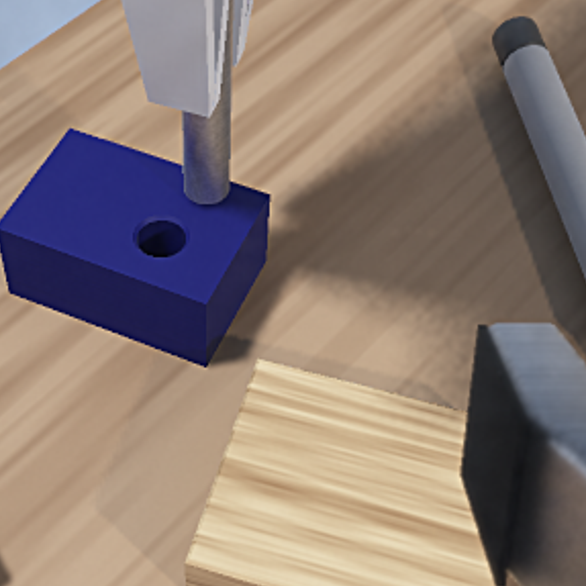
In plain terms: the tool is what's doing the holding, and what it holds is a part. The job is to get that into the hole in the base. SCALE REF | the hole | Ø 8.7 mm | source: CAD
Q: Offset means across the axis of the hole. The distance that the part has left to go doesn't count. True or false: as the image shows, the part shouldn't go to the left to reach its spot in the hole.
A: False

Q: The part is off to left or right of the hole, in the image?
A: Right

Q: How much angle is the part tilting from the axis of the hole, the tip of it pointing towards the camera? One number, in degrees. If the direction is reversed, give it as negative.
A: 0

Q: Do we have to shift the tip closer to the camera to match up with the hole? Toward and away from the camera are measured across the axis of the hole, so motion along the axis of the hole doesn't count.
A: Yes

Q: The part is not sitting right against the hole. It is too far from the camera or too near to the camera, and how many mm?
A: Too far from the camera, by 10.2 mm.
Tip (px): (206, 187)
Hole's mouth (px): (161, 236)
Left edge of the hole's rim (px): (136, 236)
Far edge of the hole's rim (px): (161, 217)
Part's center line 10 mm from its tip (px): (206, 147)
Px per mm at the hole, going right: 5.7
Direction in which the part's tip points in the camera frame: [0.01, 0.58, 0.81]
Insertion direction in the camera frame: [0.01, 0.58, 0.81]
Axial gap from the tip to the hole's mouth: 1.3 mm
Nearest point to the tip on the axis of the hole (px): (161, 231)
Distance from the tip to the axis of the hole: 13.2 mm
